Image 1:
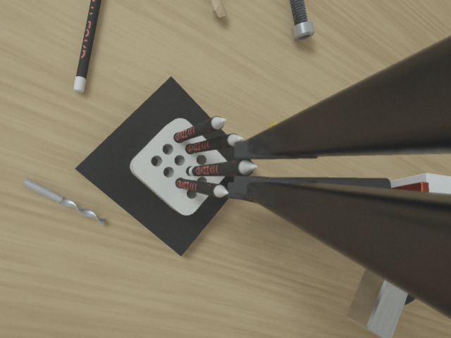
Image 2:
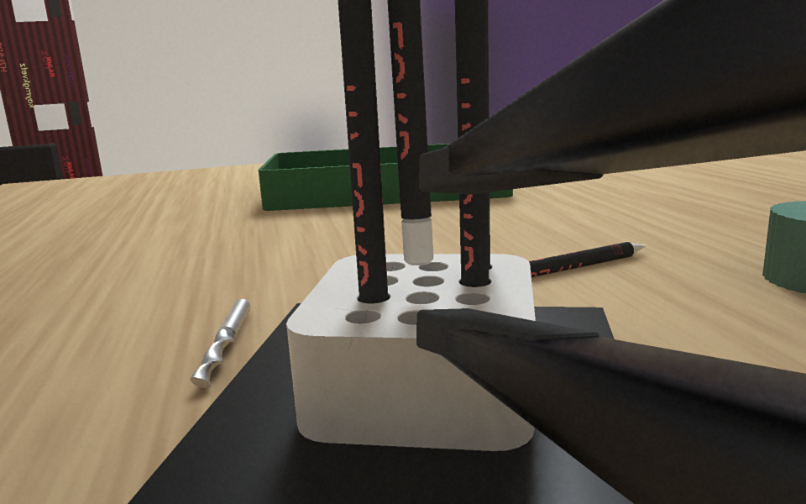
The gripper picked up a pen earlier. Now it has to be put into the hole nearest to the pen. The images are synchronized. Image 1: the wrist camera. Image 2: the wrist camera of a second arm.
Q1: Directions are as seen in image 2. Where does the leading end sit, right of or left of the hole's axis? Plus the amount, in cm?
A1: left, 0.06 cm
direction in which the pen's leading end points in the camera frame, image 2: [0.06, 0.97, 0.21]
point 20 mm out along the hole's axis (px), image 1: [198, 171]
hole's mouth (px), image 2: [422, 297]
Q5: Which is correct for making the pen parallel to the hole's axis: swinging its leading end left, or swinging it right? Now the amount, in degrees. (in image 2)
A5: left, 1°
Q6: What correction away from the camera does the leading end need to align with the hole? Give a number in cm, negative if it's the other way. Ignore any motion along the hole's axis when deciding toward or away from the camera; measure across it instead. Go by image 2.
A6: -0.09
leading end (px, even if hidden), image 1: [193, 171]
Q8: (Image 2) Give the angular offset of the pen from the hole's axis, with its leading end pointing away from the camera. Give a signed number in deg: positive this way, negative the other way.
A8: -4
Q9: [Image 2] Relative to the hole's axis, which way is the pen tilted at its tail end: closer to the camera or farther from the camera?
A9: farther
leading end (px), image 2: [419, 262]
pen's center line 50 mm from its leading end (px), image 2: [407, 69]
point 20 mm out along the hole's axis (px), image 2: [419, 226]
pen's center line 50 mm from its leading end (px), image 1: [209, 170]
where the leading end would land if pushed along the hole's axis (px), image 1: [190, 171]
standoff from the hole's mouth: 0.97 cm
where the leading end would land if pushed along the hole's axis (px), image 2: [420, 296]
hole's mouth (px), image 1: [191, 171]
